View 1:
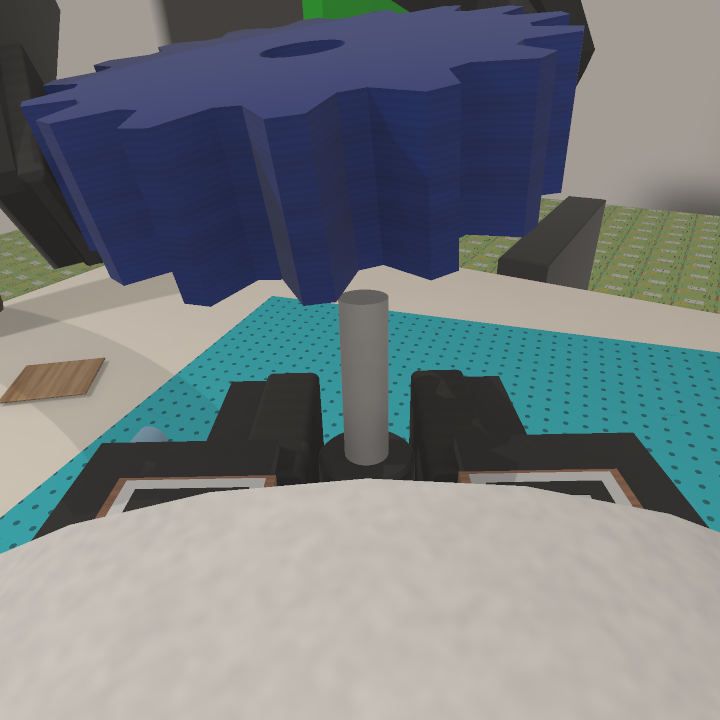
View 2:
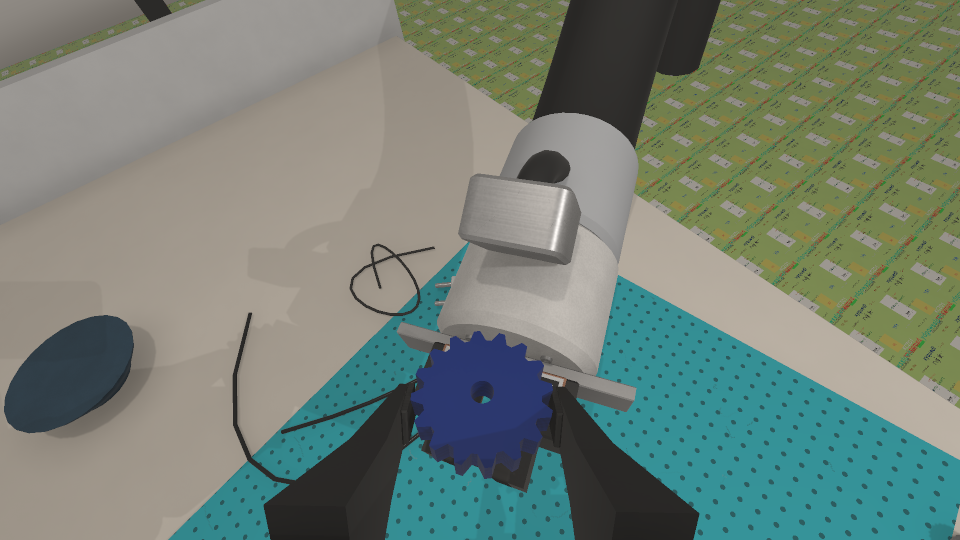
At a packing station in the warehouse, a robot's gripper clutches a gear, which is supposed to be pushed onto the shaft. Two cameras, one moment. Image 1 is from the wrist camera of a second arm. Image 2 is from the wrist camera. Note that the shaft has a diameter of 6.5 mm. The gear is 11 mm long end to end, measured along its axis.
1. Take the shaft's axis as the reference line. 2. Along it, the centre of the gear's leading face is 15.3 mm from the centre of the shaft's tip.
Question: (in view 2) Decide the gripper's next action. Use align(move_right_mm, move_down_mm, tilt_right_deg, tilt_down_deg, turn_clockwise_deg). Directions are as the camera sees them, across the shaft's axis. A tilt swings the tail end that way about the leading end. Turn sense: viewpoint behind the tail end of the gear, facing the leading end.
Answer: align(-6.9, 9.0, -9, 12, 0)
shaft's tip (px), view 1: (363, 296)
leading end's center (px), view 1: (323, 182)
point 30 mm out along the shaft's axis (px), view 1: (357, 23)
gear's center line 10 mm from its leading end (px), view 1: (305, 67)
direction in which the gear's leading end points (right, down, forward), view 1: [0.11, 0.77, 0.63]
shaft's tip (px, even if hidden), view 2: (469, 441)
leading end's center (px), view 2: (481, 406)
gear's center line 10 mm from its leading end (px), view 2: (482, 393)
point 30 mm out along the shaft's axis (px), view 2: (450, 429)
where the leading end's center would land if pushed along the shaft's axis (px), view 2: (488, 414)
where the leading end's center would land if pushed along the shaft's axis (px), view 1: (330, 327)
